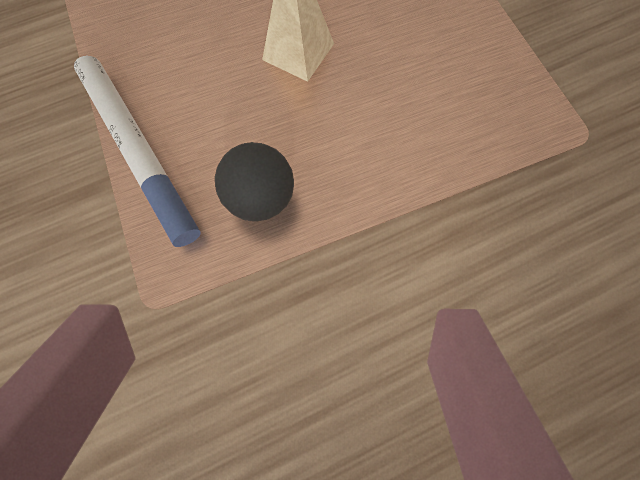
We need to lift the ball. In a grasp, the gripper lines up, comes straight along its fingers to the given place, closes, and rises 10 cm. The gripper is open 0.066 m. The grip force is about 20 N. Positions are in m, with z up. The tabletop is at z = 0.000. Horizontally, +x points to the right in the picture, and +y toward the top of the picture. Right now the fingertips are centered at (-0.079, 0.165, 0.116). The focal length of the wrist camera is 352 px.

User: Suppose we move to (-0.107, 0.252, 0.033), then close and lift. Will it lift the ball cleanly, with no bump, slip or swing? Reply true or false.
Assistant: true
